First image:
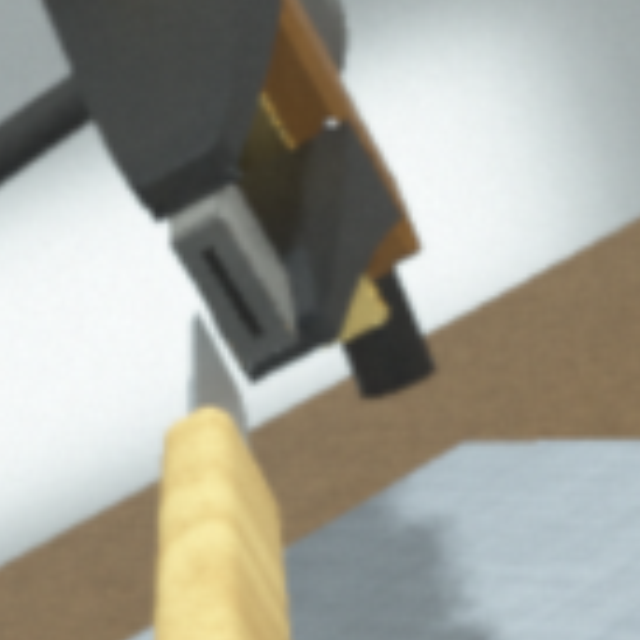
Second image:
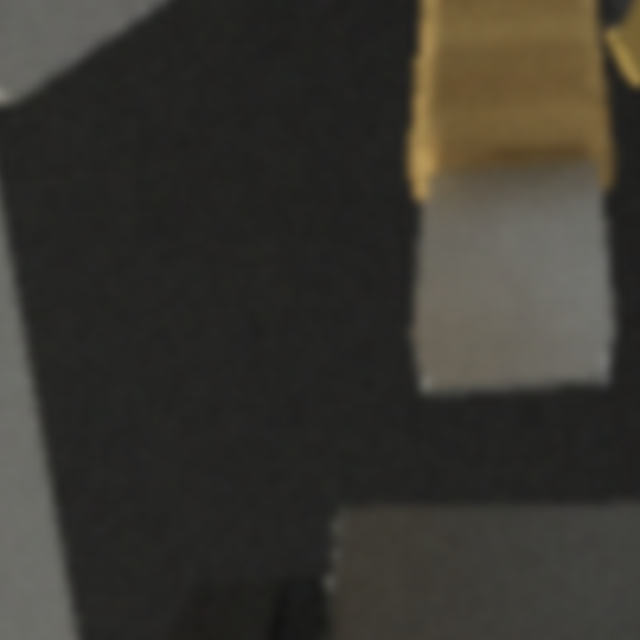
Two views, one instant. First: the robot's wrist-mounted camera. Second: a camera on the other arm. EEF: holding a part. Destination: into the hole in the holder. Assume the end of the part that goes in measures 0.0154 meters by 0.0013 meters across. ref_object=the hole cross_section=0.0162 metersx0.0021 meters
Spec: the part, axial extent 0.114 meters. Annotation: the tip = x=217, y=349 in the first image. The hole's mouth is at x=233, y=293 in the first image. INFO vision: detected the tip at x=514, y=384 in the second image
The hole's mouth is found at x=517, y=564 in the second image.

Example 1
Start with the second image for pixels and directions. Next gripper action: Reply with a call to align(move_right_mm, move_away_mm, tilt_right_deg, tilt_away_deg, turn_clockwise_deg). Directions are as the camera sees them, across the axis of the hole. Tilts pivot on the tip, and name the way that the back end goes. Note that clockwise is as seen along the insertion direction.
align(0.1, 2.9, 0, 0, -4)
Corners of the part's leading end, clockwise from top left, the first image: x=194, y=310, x=198, y=308, x=240, y=387, x=236, y=389
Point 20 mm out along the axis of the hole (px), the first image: x=235, y=339
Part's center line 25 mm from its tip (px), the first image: x=219, y=419
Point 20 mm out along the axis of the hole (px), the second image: x=516, y=420
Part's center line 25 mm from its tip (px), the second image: x=512, y=245
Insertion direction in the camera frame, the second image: [0.02, 0.38, -0.92]
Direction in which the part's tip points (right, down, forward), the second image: [0.02, 0.38, -0.92]
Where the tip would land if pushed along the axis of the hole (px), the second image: x=515, y=527
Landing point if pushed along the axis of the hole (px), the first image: x=216, y=301
